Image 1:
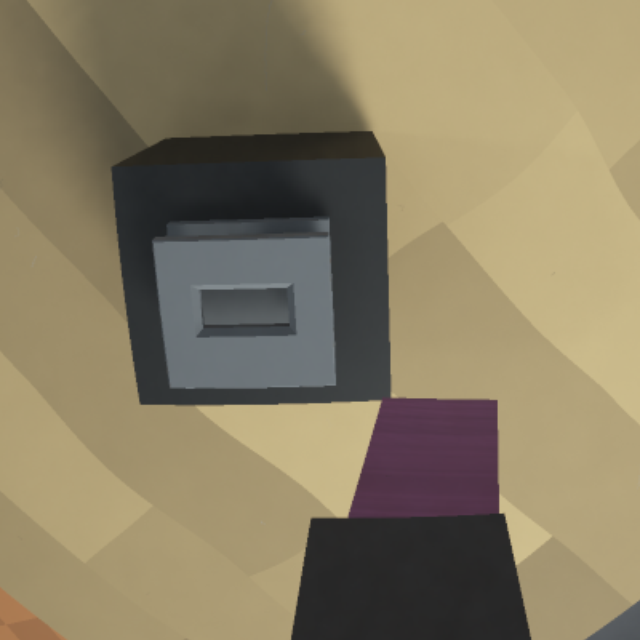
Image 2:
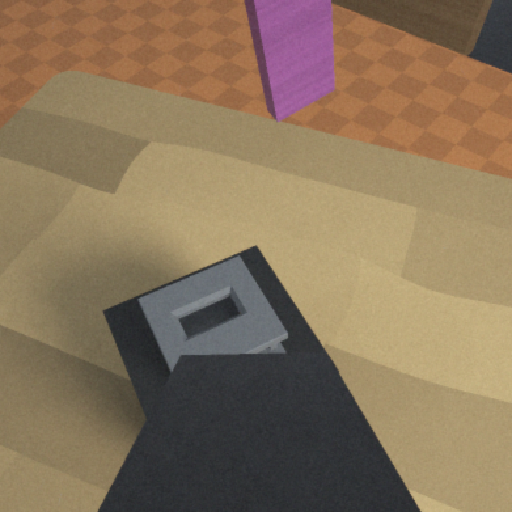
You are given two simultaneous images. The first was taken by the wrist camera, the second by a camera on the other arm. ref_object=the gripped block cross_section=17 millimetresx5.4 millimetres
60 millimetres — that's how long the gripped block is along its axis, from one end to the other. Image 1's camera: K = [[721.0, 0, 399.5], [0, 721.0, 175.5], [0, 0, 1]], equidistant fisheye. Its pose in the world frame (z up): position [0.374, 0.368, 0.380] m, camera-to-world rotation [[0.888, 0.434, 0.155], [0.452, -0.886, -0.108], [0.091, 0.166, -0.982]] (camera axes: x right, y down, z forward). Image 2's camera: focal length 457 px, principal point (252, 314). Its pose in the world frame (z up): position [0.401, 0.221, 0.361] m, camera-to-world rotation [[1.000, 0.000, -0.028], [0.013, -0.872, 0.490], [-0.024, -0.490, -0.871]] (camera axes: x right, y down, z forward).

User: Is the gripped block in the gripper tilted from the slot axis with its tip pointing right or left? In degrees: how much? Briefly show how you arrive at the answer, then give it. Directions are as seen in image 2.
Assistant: Tip at (301, 101)
20 mm back along its center line: (292, 28)
If it were straight, that would be at (307, 20)
The difference has a component of 16.0 px left
At about 4.54 px/mm, that's 16.0 / 4.54 = 3.5 mm
Its tail end leans asin(3.5 / 20) = 10° that way, so its tip points right
So: Right, 10°
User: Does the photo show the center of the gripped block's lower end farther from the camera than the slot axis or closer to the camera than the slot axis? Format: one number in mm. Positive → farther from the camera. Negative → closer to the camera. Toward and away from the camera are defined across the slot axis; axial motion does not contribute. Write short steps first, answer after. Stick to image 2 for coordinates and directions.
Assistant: Image 2: tip at (301, 101), slot at (208, 312)
Image 1: tip at (440, 412), slot at (243, 310)
Let g be the gap along the axis, d the offset away from image 2's camera, and s the offset to the right in image 2
s ≈ 31.4 mm
In image 2 it looks 48.3 mm out along the axis: 0.5 g + 0.85 d - 0.16 s = 48.3
In image 1 it looks 5.6 mm out along the axis: 0.37 g - 0.93 d + 0.04 s = 5.6
Solving: g = 68.4 mm, d = 22.5 mm
So: 22.5
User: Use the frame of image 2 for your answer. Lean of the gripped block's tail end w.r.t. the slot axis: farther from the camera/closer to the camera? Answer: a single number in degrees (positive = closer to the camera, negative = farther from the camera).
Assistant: 6
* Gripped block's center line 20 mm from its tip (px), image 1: (429, 489)
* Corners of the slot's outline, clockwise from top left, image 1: (198, 292), (286, 290), (289, 328), (201, 330)
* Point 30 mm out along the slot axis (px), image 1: (226, 361)
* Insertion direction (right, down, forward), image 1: [-0.09, -0.17, 0.98]
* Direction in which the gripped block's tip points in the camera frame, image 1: [0.11, -0.19, 0.98]
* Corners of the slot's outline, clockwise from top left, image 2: (176, 314), (229, 290), (241, 311), (186, 335)
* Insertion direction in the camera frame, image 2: [0.02, 0.49, 0.87]
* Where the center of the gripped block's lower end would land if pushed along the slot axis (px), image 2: (289, 258)
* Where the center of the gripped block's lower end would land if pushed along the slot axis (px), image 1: (399, 277)
